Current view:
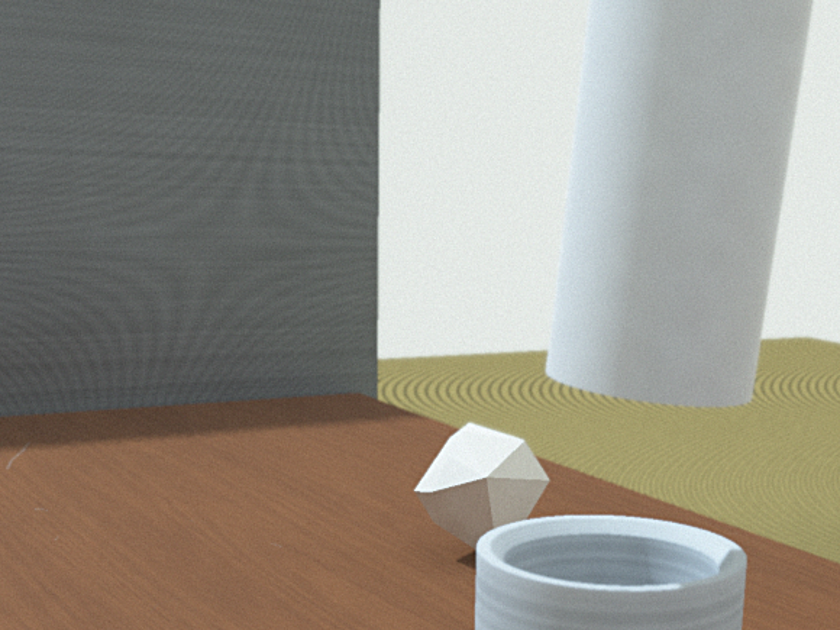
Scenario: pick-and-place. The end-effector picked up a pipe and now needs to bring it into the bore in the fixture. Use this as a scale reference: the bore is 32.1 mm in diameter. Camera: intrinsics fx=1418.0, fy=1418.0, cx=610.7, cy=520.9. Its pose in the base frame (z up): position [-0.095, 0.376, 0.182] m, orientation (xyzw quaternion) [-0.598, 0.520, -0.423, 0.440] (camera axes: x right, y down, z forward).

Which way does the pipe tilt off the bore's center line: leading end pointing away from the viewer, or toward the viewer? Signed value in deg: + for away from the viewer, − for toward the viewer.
0
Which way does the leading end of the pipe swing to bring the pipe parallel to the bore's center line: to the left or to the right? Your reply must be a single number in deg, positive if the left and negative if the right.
-5
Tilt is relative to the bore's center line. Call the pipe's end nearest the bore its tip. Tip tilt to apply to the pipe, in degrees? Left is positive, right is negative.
-5°
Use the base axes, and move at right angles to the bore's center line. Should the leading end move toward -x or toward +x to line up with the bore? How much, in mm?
+x, 4 mm
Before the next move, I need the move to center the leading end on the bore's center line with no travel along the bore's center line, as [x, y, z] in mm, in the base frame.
[4.1, 4.4, 0.0]
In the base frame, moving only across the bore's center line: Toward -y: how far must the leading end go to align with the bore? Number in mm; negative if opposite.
-4
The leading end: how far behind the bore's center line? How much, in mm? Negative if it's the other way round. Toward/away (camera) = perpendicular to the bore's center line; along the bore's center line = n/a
-4
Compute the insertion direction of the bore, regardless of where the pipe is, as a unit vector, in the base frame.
[0.00, 0.00, -1.00]
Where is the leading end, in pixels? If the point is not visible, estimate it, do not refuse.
[648, 384]
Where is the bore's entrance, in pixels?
[611, 549]
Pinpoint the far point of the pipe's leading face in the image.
[648, 368]
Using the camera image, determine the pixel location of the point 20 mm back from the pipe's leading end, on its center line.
[668, 240]
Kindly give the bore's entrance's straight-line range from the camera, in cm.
21.0 cm
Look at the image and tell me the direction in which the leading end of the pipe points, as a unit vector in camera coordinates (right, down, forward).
[-0.13, 0.96, 0.26]
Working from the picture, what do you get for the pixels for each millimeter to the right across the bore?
6.8
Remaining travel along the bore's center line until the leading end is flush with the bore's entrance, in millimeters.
26 mm
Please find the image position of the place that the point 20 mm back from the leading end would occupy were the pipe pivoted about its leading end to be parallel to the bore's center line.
[657, 238]
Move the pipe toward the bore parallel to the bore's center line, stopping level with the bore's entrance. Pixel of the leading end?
[639, 559]
